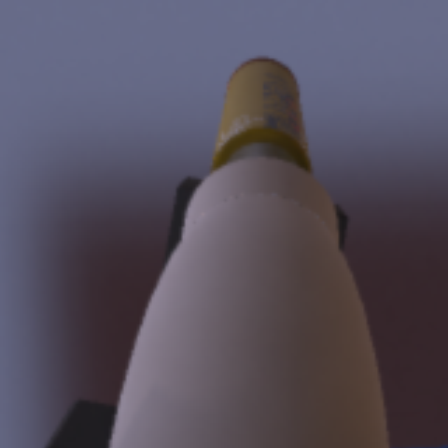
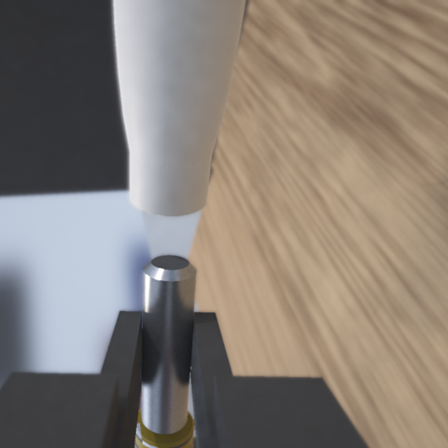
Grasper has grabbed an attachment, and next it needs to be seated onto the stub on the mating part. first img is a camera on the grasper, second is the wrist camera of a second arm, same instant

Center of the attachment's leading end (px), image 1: (261, 227)
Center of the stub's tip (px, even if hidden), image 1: (260, 248)
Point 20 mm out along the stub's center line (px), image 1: (259, 293)
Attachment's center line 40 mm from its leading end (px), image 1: (251, 416)
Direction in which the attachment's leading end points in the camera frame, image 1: [0.02, -0.42, 0.91]
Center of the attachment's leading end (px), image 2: (168, 199)
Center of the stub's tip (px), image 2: (170, 262)
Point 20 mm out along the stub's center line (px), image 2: (173, 170)
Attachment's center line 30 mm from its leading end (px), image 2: (176, 48)
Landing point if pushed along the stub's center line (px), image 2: (166, 252)
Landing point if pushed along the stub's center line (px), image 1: (261, 203)

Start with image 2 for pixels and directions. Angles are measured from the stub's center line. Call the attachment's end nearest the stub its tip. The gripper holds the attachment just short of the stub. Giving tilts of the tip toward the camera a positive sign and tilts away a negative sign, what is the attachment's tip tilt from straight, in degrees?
-11°

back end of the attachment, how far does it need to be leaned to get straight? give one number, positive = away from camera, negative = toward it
+11°

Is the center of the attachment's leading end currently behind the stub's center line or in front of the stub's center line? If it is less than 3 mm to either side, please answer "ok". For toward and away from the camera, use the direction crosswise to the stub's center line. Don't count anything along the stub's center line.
Behind

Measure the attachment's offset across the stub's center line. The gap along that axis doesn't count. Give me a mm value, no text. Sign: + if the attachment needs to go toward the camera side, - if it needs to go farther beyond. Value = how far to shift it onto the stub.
6

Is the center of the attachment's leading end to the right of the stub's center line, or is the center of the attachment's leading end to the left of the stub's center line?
Left

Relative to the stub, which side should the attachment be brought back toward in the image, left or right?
Right

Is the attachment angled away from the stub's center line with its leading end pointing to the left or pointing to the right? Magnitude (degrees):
Left, 1 degree

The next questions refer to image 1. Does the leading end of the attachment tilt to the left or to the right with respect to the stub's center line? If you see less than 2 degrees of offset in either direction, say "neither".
neither

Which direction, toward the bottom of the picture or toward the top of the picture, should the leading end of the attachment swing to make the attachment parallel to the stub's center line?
Down
